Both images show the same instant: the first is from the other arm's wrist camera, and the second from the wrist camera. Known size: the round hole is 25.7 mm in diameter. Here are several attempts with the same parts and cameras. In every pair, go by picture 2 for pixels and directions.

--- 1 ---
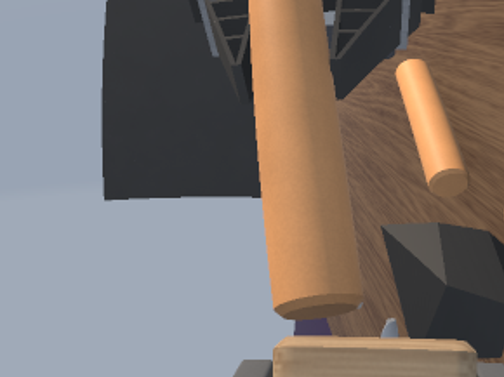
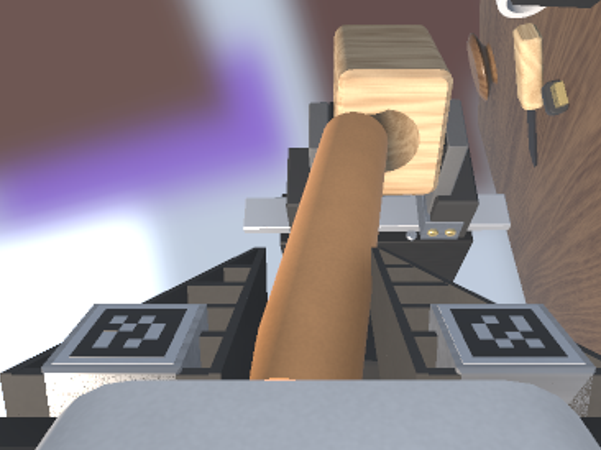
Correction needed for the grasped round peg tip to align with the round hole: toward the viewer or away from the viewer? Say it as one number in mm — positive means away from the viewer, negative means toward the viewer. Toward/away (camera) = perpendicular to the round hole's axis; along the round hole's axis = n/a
8.2
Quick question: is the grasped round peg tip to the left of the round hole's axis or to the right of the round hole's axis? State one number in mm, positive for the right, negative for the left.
-9.3
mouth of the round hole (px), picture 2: [383, 142]
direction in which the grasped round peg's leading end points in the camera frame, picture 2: [0.16, -0.54, 0.83]

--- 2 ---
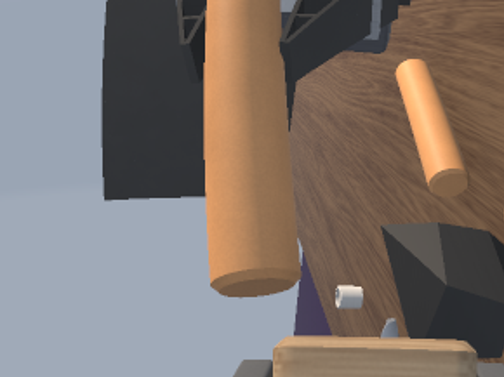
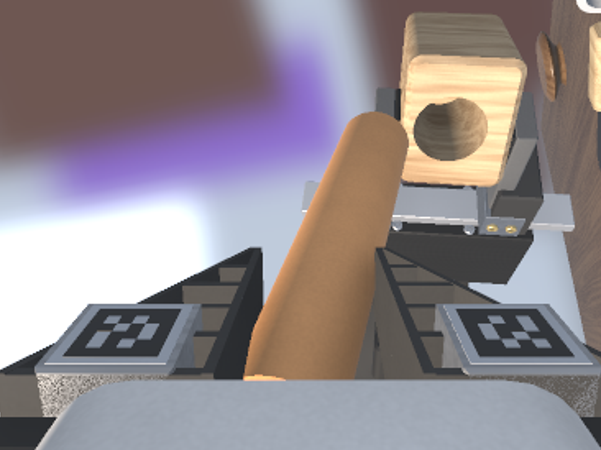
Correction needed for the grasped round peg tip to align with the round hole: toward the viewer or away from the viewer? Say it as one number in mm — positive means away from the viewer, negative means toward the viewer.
6.8
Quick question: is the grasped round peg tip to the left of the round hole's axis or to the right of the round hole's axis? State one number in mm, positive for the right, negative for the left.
-24.9
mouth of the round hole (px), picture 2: [450, 130]
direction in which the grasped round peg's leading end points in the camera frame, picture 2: [0.25, -0.54, 0.80]

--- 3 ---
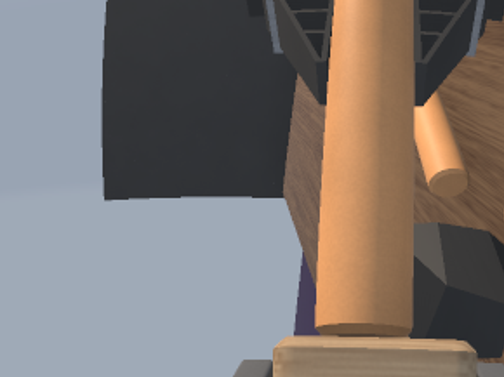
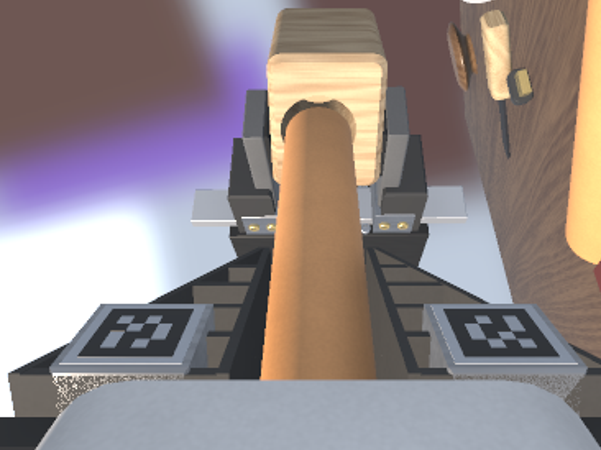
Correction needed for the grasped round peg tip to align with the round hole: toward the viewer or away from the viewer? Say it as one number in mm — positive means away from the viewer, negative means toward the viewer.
0.0
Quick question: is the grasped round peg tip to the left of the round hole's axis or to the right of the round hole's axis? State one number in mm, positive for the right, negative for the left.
0.0
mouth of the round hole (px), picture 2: [318, 130]
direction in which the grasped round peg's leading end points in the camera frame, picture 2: [0.00, -0.57, 0.82]
